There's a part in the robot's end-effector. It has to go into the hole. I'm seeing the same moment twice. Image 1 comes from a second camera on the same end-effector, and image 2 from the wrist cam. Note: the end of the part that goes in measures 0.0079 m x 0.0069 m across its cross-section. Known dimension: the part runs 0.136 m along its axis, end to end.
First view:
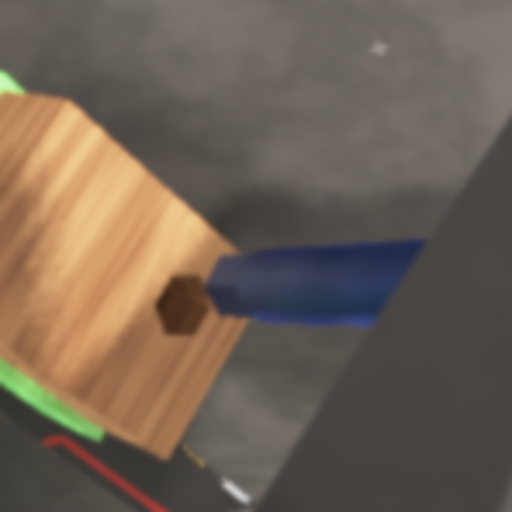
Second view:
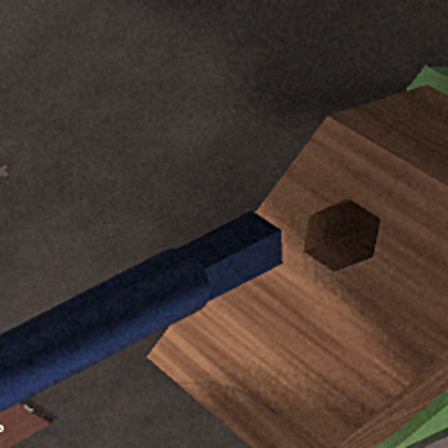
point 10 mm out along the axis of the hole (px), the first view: (231, 321)
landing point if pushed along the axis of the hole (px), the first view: (194, 274)
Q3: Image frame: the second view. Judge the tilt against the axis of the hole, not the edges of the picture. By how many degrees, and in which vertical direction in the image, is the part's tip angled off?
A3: 7° up
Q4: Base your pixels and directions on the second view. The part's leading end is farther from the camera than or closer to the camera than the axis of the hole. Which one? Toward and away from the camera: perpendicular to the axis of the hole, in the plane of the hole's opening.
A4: farther
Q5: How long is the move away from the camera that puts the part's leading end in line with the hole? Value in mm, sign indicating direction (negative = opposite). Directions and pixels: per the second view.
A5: -2.8
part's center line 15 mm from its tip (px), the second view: (141, 301)
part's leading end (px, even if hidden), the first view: (233, 286)
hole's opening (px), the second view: (340, 235)
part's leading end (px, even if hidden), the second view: (257, 241)
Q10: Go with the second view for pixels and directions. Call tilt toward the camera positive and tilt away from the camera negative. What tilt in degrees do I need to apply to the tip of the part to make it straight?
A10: -14°
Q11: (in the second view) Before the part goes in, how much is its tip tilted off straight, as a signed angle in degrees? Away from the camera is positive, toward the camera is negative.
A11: -14°
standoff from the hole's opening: 8.1 mm
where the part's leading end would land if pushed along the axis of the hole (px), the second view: (306, 223)
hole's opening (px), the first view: (183, 305)
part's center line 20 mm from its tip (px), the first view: (312, 285)
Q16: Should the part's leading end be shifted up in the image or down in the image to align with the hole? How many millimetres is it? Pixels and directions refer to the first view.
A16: 3.8 mm down
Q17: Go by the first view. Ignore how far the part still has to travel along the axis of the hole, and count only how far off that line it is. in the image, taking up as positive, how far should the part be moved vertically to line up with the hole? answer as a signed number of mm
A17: -3.8 mm
